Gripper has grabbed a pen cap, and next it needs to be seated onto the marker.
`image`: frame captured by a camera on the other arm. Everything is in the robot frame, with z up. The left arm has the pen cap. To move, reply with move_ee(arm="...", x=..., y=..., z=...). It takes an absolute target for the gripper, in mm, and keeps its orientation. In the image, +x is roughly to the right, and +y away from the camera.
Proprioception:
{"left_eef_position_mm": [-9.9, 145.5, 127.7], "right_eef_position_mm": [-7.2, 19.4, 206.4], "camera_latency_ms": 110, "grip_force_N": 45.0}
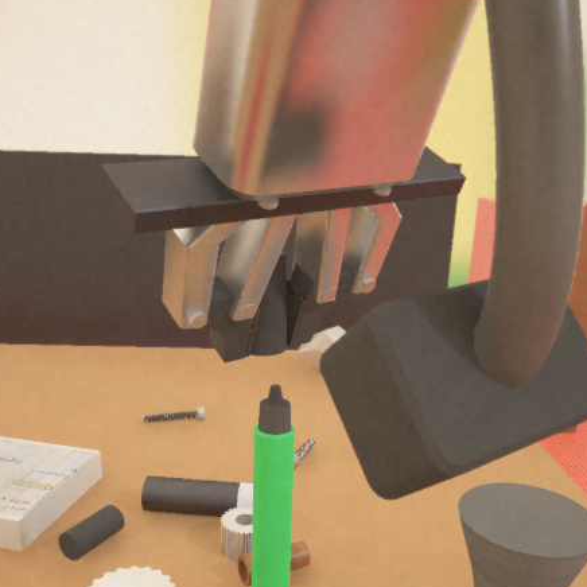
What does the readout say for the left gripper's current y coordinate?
145.5 mm

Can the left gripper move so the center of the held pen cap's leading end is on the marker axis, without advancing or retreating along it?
move_ee(arm="left", x=-6.1, y=144.6, z=127.7)
